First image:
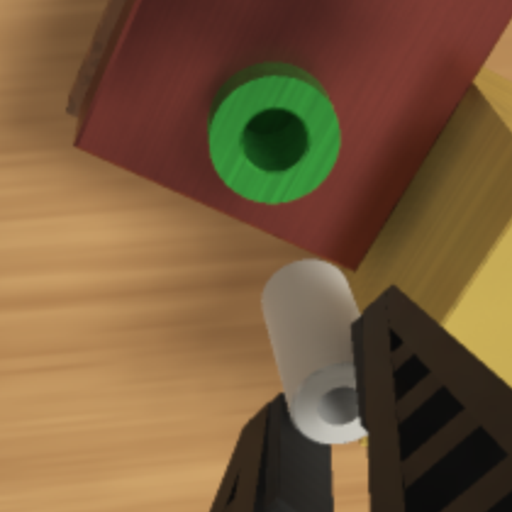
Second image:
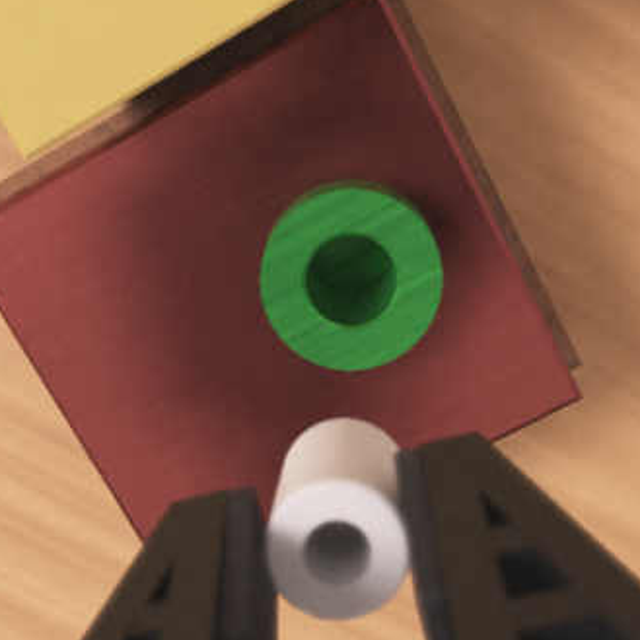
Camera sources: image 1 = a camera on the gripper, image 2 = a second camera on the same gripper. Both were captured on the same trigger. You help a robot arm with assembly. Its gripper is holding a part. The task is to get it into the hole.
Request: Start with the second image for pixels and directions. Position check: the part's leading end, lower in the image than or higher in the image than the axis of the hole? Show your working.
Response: Leading end at (344, 479), hole at (350, 281)
Gap along the axis ≈ 64.6 mm
Pushed straight in, it lands at (345, 317)
Its miss has a component of 35.7 px down in the image
Scale that way ≈ 7.8 px/mm
Offset = 35.7 / 7.8 = 4.6 mm
Answer: Lower

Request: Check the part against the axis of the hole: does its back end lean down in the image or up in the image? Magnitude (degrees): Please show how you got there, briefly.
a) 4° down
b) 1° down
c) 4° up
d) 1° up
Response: Leading end at (344, 479)
20 mm back along its center line: (337, 545)
If it were straight, that would be at (344, 564)
The difference has a component of 18.2 px up in the image
At about 12.24 px/mm, that's 18.2 / 12.24 = 1.5 mm
Its back end leans asin(1.5 / 20) = 4° that way, so its leading end points down in the image
Answer: c

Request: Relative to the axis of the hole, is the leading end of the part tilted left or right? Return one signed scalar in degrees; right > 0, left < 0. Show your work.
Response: Leading end at (344, 479)
20 mm back along its center line: (337, 545)
If it were straight, that would be at (344, 564)
The difference has a component of 6.8 px left
At about 13.18 px/mm, that's 6.8 / 13.18 = 0.5 mm
Its back end leans asin(0.5 / 20) = 1° that way, so its leading end points right
Answer: 1
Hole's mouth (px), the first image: (275, 141)
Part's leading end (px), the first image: (305, 299)
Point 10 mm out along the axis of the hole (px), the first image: (280, 163)
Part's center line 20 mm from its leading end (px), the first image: (337, 395)
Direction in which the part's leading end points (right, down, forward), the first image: [-0.16, -0.61, 0.78]
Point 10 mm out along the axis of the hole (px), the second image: (351, 298)
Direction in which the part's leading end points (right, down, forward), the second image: [0.08, -0.30, 0.95]
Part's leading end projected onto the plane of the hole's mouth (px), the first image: (263, 118)

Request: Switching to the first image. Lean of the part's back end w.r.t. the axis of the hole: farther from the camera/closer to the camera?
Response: Farther
